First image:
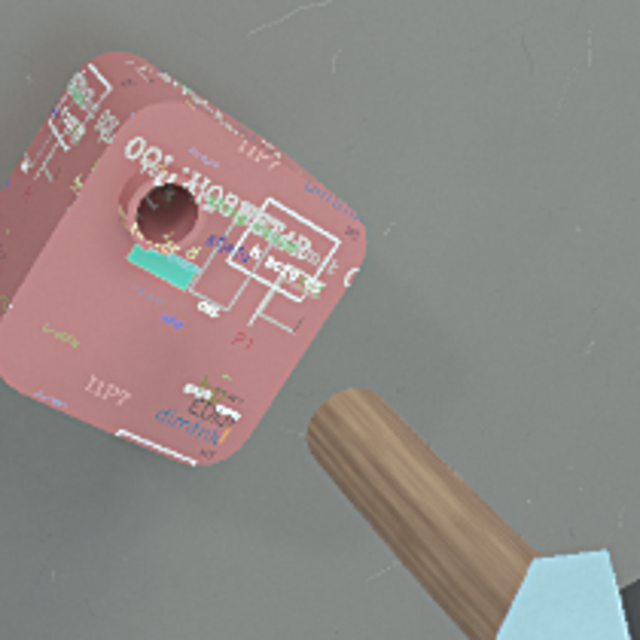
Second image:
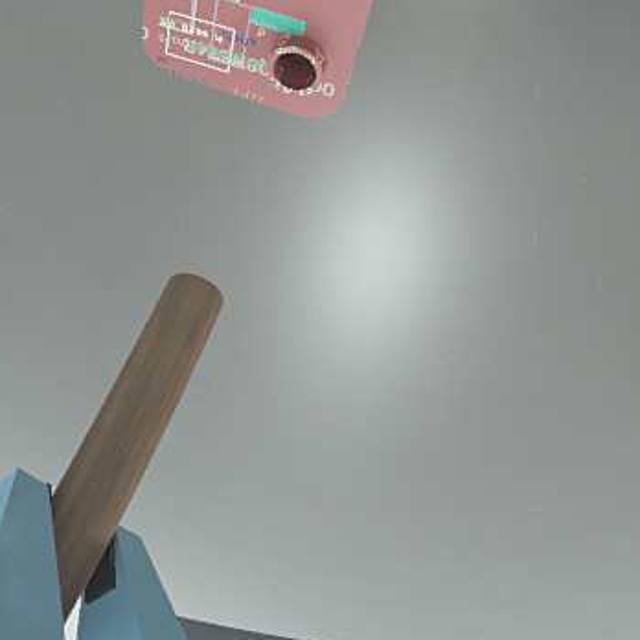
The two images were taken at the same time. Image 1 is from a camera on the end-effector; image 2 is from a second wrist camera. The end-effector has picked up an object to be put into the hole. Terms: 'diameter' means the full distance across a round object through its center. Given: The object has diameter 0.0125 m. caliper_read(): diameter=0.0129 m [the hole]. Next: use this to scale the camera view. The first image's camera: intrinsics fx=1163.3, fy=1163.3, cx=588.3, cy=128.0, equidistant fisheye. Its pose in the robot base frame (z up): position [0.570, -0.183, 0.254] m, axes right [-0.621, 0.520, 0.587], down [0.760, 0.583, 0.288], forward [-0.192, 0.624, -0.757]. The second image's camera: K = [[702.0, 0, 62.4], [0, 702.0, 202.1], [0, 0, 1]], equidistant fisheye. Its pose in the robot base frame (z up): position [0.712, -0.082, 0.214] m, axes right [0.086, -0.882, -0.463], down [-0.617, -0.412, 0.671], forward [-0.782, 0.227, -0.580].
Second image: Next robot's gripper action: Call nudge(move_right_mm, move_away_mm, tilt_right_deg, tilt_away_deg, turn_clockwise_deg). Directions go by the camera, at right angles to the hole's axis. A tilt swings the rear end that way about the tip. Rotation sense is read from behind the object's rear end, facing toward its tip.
nudge(0.1, -0.1, 0, 0, 0)
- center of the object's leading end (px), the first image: (348, 428)
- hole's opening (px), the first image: (167, 214)
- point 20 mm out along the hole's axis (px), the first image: (199, 253)
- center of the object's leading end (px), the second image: (195, 293)
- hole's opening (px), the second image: (294, 71)
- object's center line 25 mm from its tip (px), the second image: (146, 392)
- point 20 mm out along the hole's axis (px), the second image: (277, 112)
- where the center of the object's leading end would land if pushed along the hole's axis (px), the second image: (294, 71)
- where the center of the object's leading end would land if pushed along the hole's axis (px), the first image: (168, 214)
